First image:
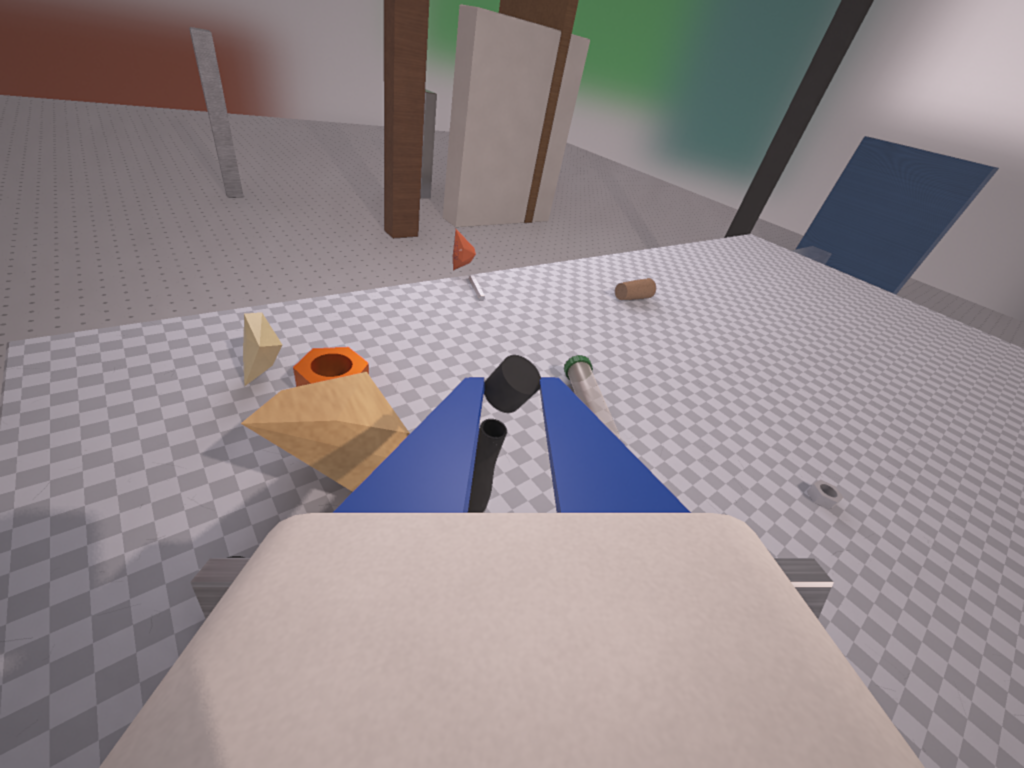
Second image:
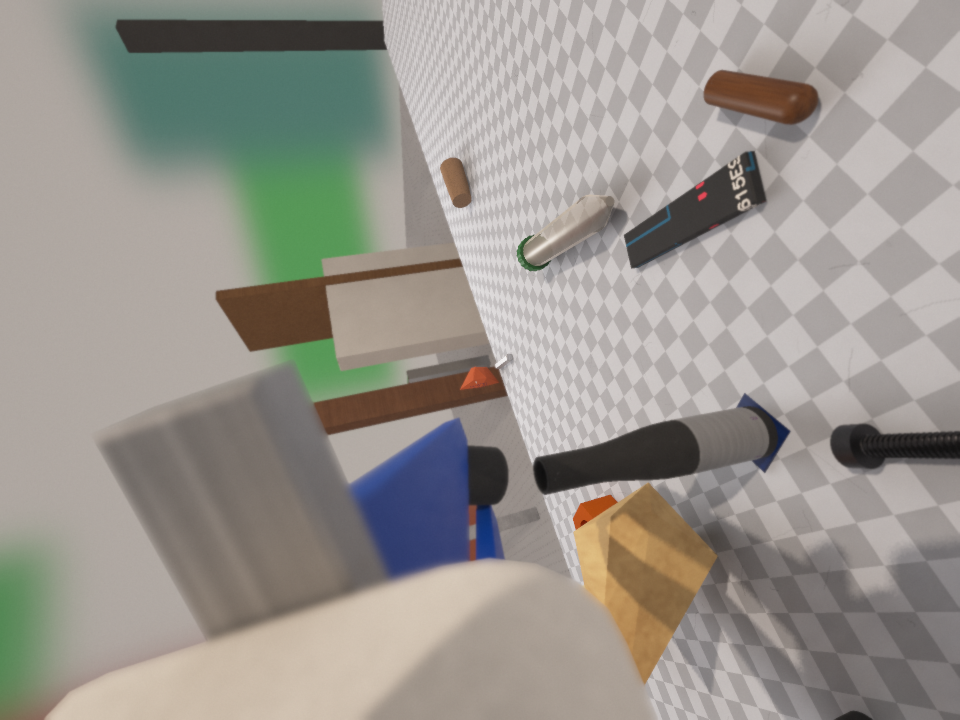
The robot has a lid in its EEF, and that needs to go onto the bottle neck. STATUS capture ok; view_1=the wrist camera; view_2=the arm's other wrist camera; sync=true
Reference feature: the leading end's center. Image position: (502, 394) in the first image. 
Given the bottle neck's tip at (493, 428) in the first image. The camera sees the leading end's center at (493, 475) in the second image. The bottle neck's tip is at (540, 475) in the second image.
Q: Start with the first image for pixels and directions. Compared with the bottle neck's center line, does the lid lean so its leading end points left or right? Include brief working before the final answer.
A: Leading end at (502, 394)
10 mm back along its center line: (515, 380)
If it were straight, that would be at (508, 374)
The difference has a component of 8.3 px right
At about 2.75 px/mm, that's 8.3 / 2.75 = 3.0 mm
Its tail end leans asin(3.0 / 10) = 17° that way, so its leading end points left
=> left

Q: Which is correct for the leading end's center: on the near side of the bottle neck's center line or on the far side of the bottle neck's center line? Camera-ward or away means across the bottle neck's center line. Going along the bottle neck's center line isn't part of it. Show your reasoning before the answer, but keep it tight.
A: The first image: leading end at (502, 394), bottle neck at (493, 428)
The second image: leading end at (493, 475), bottle neck at (540, 475)
Let g be the gap along the axis, d the offset away from the first image's camera, and s the offset to the right in the first image
s ≈ -1.4 mm
In the first image it looks 13.2 mm out along the axis: 0.7 g + 0.72 d = 13.2
In the second image it looks 13.5 mm out along the axis: 0.93 g + 0.3 d - 0.23 s = 13.5
Solving: g = 12.0 mm, d = 6.6 mm
=> far side

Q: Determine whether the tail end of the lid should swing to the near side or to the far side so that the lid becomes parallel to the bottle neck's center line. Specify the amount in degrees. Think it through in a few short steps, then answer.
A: Leading end at (502, 394)
10 mm back along its center line: (515, 380)
If it were straight, that would be at (508, 374)
The difference has a component of 2.1 px to the near side
At about 1.72 px/mm, that's 2.1 / 1.72 = 1.2 mm
Its tail end leans asin(1.2 / 10) = 7° that way, so its leading end points to the far side
=> 7 deg to the far side
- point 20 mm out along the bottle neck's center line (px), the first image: (507, 391)
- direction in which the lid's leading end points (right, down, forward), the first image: [-0.51, 0.51, 0.69]
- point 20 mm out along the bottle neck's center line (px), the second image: (474, 489)
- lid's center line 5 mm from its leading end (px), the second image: (479, 475)
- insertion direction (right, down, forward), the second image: [0.95, -0.11, 0.30]
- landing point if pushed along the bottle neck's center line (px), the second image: (530, 467)
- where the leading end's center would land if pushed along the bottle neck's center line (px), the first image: (494, 415)
